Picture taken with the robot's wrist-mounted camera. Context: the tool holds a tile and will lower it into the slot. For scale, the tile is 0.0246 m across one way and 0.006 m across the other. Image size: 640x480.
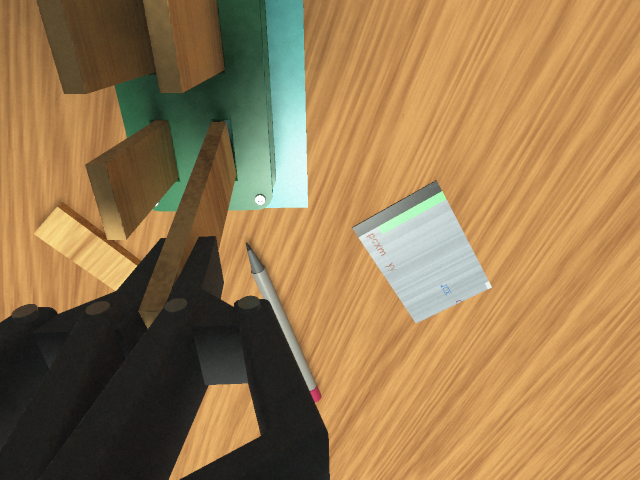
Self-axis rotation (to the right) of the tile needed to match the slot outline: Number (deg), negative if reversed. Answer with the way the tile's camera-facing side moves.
1
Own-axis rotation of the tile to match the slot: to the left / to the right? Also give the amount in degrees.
Right, 1°
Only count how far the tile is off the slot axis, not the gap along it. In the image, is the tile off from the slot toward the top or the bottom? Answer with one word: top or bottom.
top
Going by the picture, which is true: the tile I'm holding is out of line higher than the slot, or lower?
higher
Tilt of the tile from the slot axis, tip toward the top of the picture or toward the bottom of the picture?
Up
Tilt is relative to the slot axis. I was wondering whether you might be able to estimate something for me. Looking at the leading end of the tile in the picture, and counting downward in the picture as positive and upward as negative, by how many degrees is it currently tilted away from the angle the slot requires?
-14°
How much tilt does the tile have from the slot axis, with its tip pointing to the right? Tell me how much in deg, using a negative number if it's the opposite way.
0
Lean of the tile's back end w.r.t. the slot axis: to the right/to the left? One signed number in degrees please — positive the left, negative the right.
0
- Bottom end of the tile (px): (224, 149)
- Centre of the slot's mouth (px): (224, 151)
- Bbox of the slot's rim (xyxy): [212, 120, 236, 180]
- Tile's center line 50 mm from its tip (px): (200, 228)
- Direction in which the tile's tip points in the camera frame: [-0.02, -0.68, 0.74]
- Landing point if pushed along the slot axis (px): (225, 147)
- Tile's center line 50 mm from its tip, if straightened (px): (193, 194)
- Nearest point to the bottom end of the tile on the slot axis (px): (223, 153)
